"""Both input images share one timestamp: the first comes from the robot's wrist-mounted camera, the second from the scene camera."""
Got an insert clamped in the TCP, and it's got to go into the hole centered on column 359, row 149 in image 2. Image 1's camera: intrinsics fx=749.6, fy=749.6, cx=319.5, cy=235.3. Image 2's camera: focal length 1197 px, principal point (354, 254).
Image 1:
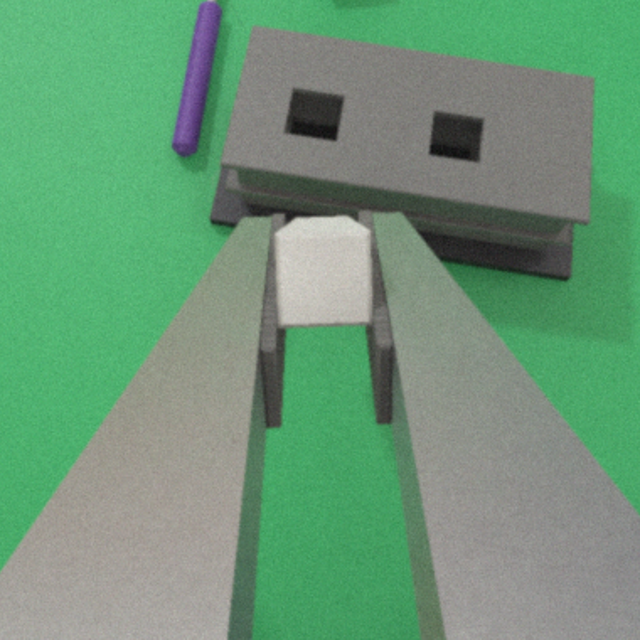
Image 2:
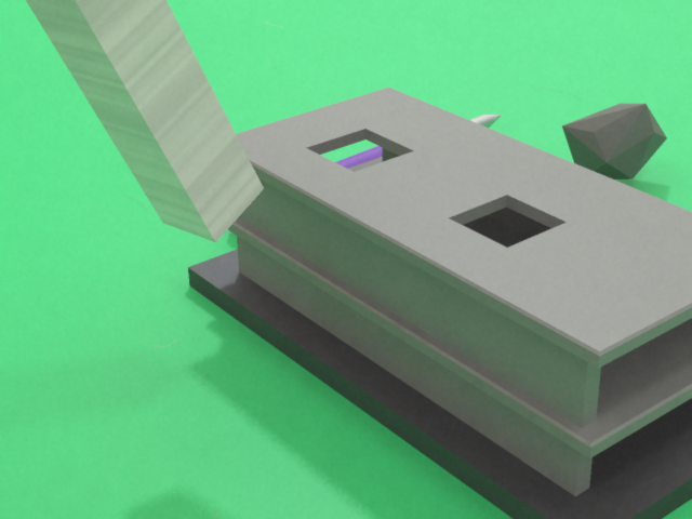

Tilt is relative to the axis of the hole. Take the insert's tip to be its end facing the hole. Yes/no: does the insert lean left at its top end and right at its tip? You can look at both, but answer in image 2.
yes
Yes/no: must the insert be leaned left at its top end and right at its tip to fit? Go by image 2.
no
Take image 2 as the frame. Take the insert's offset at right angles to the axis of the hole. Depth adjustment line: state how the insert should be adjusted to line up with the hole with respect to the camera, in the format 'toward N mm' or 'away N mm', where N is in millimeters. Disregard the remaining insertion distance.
away 27.5 mm
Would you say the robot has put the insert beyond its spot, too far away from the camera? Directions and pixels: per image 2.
No
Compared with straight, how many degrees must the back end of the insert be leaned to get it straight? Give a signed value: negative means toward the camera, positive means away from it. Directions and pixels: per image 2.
+16°
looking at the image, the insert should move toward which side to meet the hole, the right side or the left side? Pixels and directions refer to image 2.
the right side
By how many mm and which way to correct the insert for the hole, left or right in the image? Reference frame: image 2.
25.3 mm right
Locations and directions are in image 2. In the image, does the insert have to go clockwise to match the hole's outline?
Yes.
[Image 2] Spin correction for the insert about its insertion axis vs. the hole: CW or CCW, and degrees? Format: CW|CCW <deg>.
CW 11
